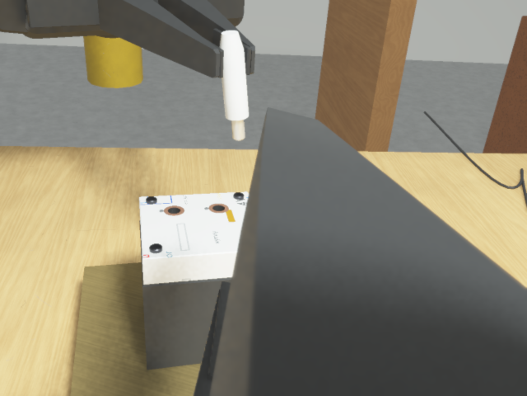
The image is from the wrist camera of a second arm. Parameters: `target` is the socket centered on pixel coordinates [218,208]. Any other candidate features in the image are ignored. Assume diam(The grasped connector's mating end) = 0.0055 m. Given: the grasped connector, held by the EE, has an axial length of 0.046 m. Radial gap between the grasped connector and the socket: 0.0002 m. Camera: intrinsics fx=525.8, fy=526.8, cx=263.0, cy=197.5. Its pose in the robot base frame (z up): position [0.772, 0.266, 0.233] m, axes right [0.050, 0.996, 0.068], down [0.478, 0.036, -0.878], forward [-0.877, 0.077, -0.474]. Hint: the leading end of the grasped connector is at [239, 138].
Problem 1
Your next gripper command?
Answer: Swing the grasped connector's tail end 7.2° right and 3.2° away from the camera, pivoting on its tip. Shift the grasped connector 7.9 mm left and 4.5 mm toward the camera. Then slide it straight in.

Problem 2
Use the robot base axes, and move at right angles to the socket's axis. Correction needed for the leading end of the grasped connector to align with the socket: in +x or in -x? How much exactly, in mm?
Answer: +x, 4.4 mm

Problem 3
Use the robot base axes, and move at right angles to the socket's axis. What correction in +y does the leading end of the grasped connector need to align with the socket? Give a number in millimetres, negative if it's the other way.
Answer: -8.0

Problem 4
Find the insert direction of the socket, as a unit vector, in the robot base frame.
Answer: [0.00, 0.00, -1.00]

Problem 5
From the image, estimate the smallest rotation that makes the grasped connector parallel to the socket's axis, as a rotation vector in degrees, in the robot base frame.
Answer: [-7, -3, 0]
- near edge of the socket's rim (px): [218, 211]
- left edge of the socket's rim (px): [212, 208]
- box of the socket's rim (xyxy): [212, 205, 224, 211]
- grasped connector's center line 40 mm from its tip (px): [231, 48]
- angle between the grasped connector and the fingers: 87.6°
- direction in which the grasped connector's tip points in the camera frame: [0.05, 0.85, 0.53]
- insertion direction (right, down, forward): [-0.07, 0.88, 0.47]
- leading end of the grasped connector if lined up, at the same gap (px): [220, 142]
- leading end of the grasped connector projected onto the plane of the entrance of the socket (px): [235, 204]
